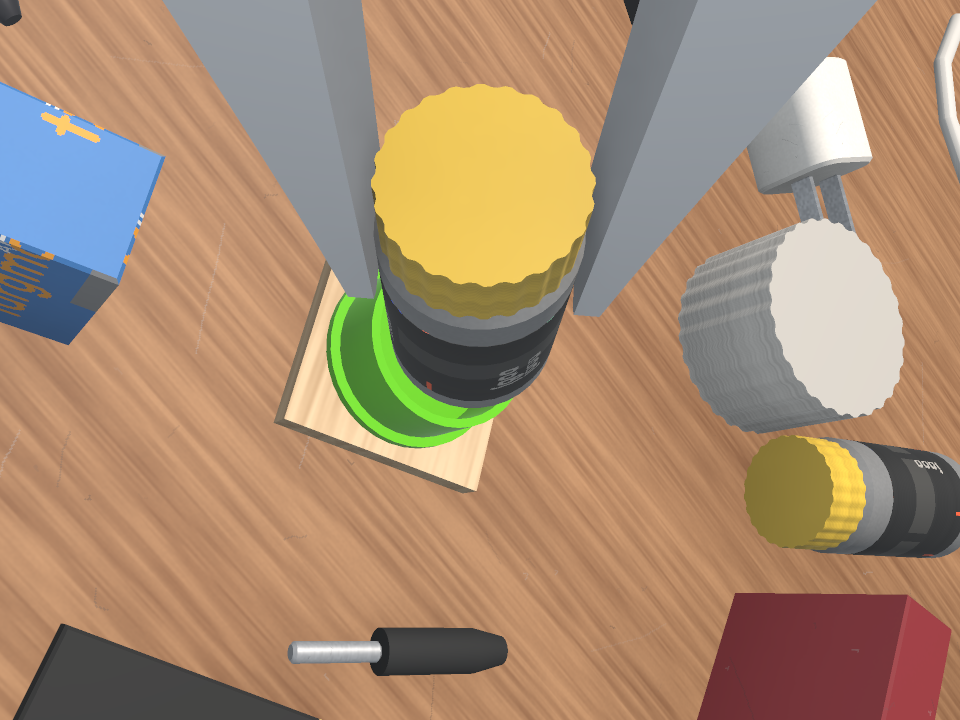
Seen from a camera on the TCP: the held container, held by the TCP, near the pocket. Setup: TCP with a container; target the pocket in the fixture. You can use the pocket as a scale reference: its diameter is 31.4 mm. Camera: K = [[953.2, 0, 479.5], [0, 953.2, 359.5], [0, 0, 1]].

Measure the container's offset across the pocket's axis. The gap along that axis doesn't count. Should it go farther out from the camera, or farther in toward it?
Farther out from the camera, 1.9 mm.

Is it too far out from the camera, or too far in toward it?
Too far in toward the camera, 1.9 mm.

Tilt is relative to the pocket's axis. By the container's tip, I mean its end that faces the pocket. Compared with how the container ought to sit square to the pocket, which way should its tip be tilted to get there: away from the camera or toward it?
Toward it

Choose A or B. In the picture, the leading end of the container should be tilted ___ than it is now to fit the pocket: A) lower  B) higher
B

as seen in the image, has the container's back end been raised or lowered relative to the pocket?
it's been raised.

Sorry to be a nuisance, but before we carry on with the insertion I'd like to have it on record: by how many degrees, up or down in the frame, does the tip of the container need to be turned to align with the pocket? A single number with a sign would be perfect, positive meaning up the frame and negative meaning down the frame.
+16.6°
